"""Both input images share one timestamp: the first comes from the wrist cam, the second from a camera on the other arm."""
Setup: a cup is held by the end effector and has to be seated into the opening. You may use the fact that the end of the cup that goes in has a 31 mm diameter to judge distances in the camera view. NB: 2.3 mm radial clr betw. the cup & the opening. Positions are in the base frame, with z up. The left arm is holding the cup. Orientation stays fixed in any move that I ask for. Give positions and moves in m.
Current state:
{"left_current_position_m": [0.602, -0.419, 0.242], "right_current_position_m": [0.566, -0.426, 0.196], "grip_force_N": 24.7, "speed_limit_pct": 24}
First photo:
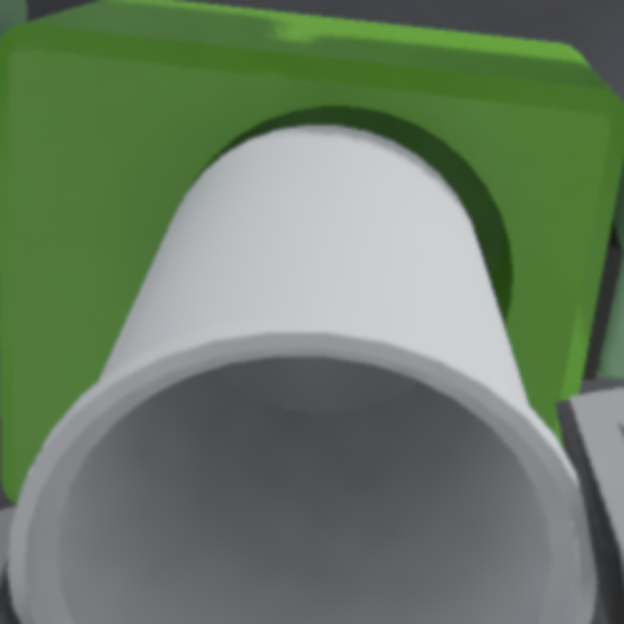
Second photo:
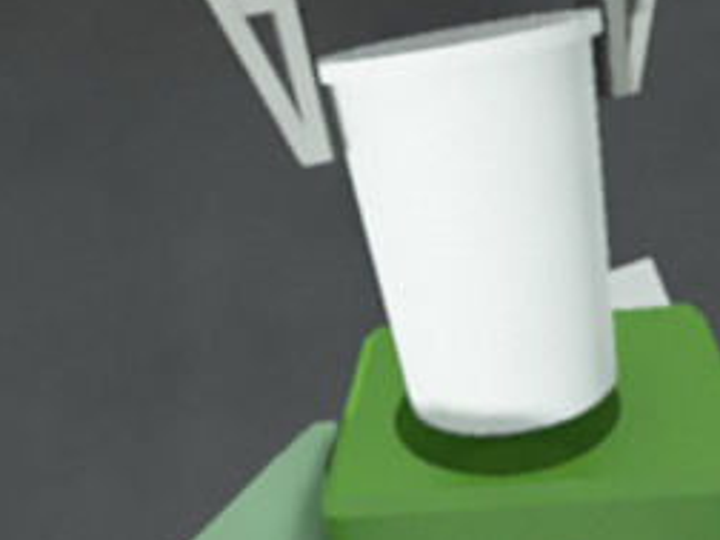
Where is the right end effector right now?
[0.566, -0.426, 0.196]

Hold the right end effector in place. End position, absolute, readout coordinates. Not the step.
[0.566, -0.426, 0.196]
